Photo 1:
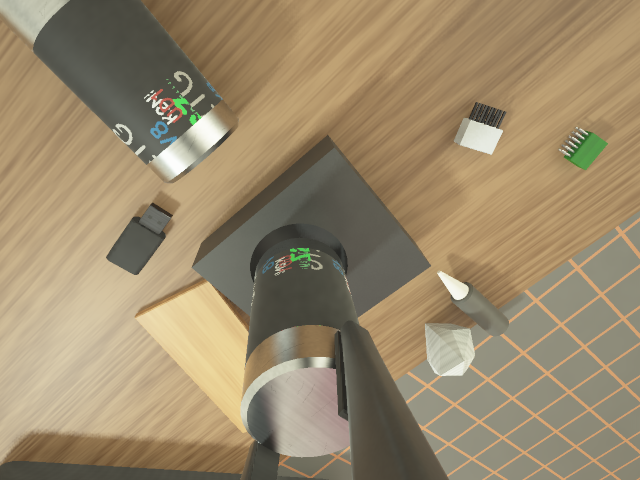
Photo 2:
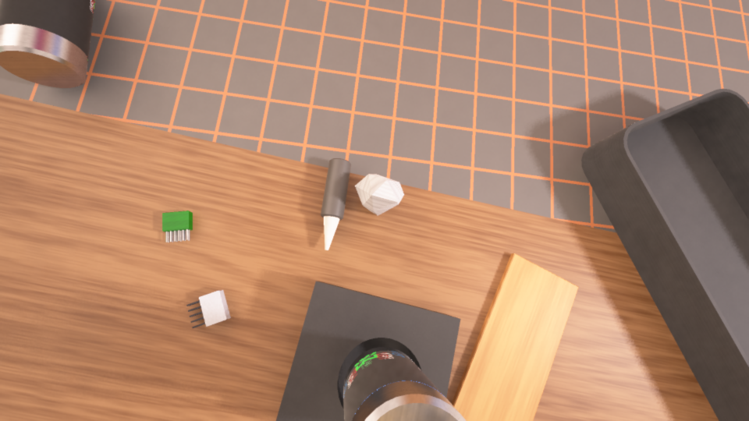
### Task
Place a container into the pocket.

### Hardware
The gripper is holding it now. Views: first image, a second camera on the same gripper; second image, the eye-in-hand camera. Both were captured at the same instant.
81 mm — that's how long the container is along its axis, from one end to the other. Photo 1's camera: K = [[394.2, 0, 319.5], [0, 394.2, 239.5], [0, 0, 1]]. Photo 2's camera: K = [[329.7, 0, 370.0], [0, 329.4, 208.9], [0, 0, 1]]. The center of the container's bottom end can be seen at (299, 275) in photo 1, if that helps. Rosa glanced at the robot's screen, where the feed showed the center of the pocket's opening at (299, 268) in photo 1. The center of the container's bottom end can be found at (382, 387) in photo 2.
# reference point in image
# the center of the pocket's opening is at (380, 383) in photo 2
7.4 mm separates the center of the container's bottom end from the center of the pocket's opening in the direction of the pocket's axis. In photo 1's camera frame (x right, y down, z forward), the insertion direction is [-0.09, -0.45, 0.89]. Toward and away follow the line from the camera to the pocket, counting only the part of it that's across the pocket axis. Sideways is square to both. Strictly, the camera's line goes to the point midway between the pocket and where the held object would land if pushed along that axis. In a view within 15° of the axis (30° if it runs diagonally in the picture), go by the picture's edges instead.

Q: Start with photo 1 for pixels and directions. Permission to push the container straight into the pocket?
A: Yes. It's lined up and straight, so push it straight in.
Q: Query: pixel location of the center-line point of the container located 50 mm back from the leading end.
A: (305, 345)
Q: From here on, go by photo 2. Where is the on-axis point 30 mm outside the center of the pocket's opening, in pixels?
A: (388, 402)
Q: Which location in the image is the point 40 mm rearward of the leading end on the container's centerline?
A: (394, 418)
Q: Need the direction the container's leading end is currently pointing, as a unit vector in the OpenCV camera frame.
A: [-0.10, 0.21, 0.97]
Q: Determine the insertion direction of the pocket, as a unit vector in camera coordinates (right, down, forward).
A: [-0.10, 0.21, 0.97]
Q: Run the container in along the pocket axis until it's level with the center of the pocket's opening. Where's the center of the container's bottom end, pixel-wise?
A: (380, 383)
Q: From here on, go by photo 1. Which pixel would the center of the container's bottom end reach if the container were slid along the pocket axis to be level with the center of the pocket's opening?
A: (299, 267)
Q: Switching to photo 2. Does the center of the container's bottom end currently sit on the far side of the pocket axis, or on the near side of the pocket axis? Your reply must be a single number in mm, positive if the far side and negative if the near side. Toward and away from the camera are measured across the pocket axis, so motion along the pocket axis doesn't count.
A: 0.2
